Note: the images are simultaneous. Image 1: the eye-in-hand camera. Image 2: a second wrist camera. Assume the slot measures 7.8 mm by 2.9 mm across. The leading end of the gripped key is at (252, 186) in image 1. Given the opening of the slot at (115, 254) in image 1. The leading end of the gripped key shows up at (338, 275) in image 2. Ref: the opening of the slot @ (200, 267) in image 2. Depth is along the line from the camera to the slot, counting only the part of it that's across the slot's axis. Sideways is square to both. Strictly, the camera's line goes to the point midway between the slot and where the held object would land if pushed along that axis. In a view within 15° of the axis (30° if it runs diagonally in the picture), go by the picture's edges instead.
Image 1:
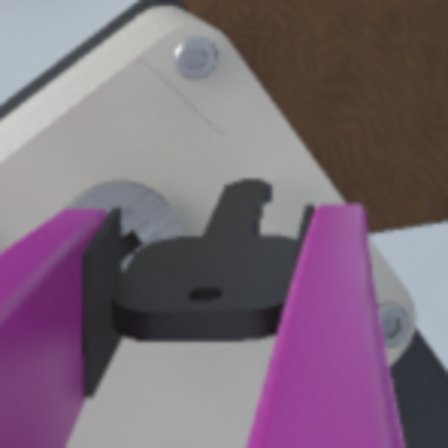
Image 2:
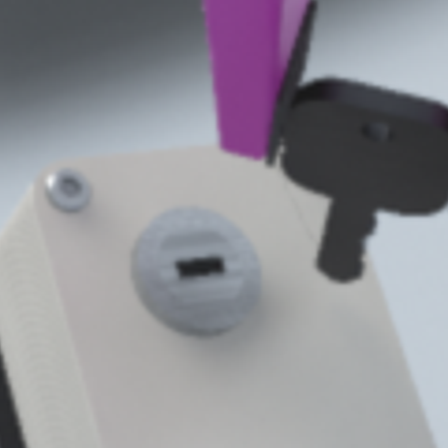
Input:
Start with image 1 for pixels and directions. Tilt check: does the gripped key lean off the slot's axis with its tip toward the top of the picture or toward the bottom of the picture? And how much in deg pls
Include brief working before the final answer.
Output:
Tip at (252, 186)
30 mm back along its center line: (220, 269)
If it were straight, that would be at (306, 242)
The difference has a component of 22.5 px toward the bottom of the picture
At about 8.26 px/mm, that's 22.5 / 8.26 = 2.7 mm
Its back end leans asin(2.7 / 30) = 5° that way, so its tip points toward the top of the picture
Final answer: 5 deg up
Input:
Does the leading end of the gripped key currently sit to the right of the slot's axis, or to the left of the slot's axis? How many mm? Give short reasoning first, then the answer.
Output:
Tip at (252, 186), slot at (115, 254)
Gap along the axis ≈ 1.9 mm
Pushed straight in, it lands at (249, 183)
Its miss has a component of 133.1 px to the right
Scale that way ≈ 6.83 px/mm
Offset = 133.1 / 6.83 = 19.5 mm
Final answer: 19.5 mm right
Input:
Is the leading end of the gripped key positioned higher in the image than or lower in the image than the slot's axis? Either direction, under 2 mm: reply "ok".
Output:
Higher
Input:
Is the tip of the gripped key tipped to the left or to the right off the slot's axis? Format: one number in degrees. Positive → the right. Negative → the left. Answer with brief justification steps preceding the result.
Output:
Tip at (252, 186)
30 mm back along its center line: (220, 269)
If it were straight, that would be at (306, 242)
The difference has a component of 82.2 px to the left
At about 7.83 px/mm, that's 82.2 / 7.83 = 10.5 mm
Its back end leans asin(10.5 / 30) = 20° that way, so its tip points to the right
Final answer: +20
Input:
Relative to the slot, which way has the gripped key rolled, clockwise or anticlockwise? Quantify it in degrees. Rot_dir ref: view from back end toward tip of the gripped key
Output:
34 deg clockwise
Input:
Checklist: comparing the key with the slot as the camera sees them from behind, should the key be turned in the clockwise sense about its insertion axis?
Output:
No
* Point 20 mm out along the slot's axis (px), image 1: (135, 299)
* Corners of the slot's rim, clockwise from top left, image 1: (87, 266), (132, 228), (143, 243), (98, 281)
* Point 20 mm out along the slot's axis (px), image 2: (261, 205)
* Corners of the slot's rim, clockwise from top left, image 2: (173, 261), (221, 254), (227, 273), (179, 279)
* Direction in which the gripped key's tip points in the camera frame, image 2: [0.08, 0.40, 0.91]
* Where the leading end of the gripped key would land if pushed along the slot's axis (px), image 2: (332, 280)
